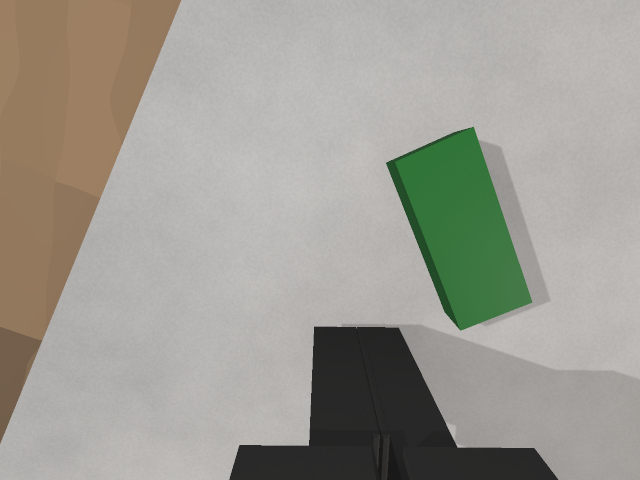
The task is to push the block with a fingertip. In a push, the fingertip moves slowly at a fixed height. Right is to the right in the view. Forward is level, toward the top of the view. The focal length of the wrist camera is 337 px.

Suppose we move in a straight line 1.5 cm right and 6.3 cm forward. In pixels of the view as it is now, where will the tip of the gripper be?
[416, 143]

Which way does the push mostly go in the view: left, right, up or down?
up

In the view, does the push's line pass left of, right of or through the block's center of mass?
Left of it

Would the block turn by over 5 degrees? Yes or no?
Yes

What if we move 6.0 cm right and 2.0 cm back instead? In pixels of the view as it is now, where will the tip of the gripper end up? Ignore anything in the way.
[545, 417]
